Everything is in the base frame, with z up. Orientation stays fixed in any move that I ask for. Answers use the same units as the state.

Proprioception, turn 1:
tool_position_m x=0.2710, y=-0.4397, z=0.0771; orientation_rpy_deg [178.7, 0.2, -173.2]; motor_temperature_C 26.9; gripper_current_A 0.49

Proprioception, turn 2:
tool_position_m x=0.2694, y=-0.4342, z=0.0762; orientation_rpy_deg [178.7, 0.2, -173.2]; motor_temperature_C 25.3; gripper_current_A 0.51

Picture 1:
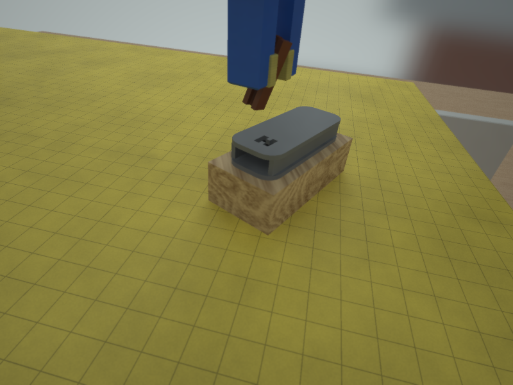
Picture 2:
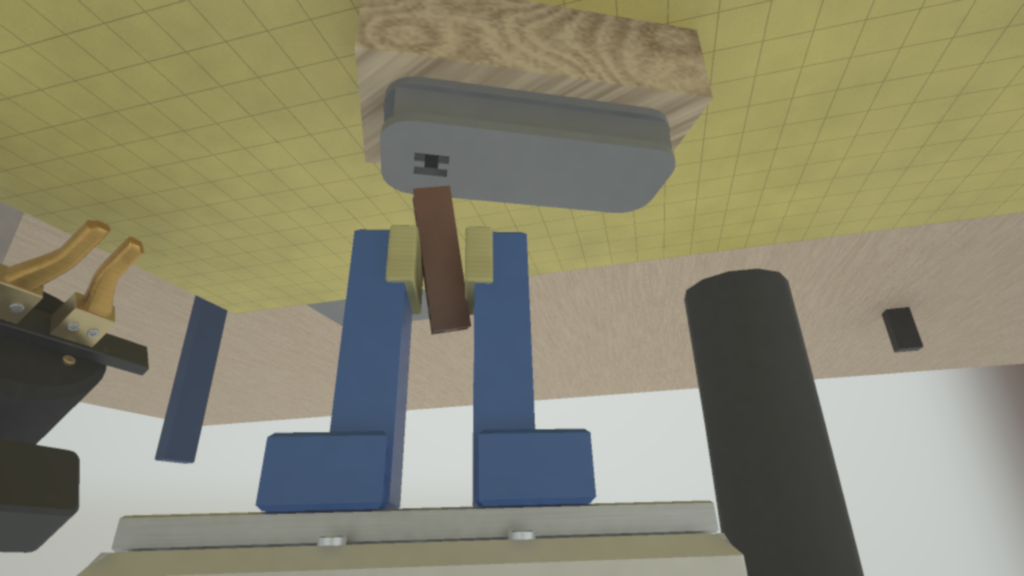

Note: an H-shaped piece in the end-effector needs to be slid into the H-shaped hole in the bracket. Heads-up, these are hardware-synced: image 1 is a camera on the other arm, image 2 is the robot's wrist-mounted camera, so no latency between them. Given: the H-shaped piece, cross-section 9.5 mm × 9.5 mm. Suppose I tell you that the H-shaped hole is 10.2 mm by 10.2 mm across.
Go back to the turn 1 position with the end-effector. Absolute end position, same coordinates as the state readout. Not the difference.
x=0.2710, y=-0.4397, z=0.0771

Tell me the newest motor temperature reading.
25.3 C
